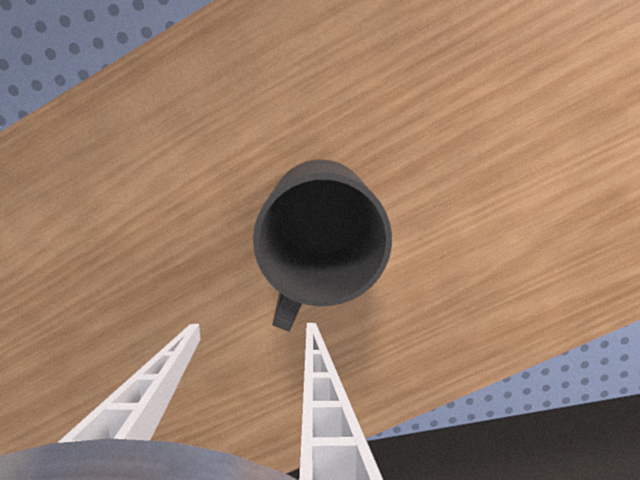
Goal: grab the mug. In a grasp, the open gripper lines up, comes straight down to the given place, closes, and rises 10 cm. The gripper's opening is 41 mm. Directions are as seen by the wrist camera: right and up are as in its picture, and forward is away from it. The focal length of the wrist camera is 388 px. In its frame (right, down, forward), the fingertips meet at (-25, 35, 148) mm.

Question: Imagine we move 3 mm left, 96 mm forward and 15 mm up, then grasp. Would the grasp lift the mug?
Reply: Yes

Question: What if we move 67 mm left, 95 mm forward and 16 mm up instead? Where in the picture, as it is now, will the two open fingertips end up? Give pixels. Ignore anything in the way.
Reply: (139, 270) and (204, 270)

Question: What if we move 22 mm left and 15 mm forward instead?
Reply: (158, 323) and (255, 322)

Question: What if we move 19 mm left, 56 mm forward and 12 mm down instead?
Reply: (195, 329) and (273, 328)

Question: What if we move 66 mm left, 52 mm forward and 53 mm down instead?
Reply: (103, 410) and (183, 409)

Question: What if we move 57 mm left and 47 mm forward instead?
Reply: (114, 309) and (196, 308)

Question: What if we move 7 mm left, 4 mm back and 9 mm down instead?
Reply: (177, 358) and (288, 357)

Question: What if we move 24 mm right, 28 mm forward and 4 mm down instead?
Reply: (270, 326) and (361, 326)

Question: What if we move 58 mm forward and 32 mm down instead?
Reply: (233, 365) and (310, 364)
